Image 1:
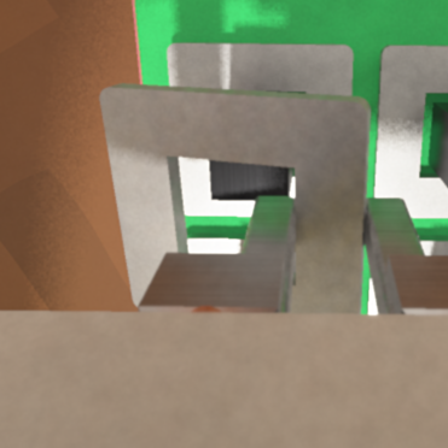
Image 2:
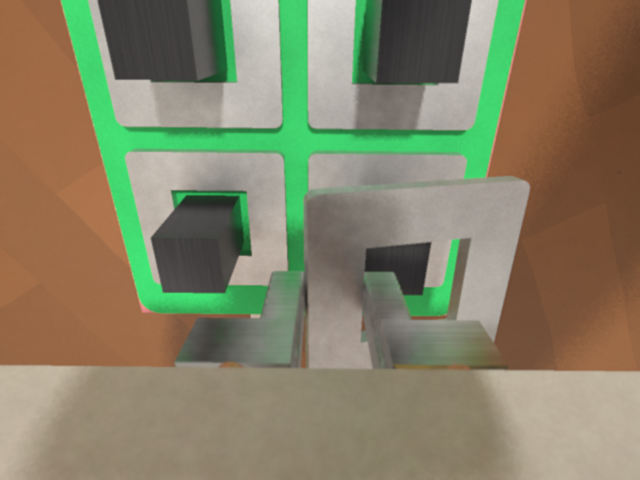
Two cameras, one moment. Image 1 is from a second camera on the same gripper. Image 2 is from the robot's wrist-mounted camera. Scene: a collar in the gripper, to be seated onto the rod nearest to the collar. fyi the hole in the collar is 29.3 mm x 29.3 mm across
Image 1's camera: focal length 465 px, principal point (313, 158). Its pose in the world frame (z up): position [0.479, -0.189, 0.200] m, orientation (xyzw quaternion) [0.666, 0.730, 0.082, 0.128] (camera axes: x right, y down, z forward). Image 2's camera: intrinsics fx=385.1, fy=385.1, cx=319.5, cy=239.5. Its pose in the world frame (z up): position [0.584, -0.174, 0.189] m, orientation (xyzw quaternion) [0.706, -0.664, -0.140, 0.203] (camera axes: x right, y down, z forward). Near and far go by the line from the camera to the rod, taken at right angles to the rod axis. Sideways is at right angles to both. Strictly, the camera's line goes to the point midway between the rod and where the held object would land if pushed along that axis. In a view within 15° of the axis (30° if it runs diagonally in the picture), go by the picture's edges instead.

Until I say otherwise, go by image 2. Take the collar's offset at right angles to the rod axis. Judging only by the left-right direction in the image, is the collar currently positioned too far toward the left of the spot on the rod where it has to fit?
No

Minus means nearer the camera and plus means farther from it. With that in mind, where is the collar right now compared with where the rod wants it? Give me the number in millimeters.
-6.1 mm

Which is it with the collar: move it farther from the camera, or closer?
Move it farther from the camera, 6.1 mm.

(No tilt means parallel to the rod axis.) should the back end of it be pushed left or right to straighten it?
left

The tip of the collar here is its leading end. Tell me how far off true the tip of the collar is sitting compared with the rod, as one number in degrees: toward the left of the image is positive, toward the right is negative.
14°
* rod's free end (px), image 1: (248, 163)
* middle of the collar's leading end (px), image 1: (240, 212)
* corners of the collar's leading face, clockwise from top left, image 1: (112, 82), (371, 96), (360, 332), (144, 297)
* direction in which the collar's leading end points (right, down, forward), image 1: [0.23, -0.34, 0.91]
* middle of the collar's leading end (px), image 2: (406, 282)
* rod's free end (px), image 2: (394, 268)
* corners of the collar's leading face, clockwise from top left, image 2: (302, 189), (518, 174), (480, 349), (305, 379)
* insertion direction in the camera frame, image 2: [0.00, -0.47, 0.88]
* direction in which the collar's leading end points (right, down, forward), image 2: [-0.23, -0.40, 0.89]
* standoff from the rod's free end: 1.74 cm
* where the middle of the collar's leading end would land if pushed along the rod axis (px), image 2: (396, 251)
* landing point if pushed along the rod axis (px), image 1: (250, 186)
